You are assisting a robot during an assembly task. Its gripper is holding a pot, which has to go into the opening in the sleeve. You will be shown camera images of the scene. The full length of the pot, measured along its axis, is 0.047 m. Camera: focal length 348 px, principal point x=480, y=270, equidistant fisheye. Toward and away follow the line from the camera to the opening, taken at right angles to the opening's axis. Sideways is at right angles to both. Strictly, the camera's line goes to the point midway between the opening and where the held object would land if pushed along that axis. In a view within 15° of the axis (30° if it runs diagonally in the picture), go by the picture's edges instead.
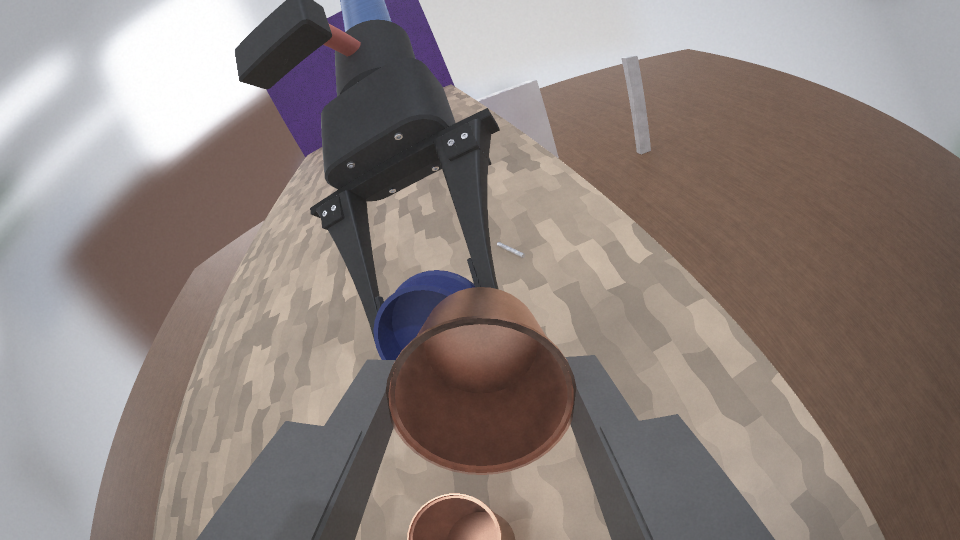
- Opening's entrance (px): x=427, y=342
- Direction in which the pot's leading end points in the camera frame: [0.00, -0.21, 0.98]
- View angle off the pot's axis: 24°

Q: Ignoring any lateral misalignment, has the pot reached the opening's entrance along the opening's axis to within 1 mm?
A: No
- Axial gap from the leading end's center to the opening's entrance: 14 mm
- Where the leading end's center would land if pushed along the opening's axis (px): x=485, y=331
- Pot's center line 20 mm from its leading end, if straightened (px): x=473, y=366

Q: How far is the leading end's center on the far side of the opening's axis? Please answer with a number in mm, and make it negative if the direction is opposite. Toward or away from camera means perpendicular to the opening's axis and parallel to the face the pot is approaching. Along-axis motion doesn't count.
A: -19

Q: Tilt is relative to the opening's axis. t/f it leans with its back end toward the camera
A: true

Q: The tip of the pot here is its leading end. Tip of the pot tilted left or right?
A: Left

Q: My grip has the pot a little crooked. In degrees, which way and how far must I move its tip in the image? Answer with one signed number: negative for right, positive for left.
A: -7°
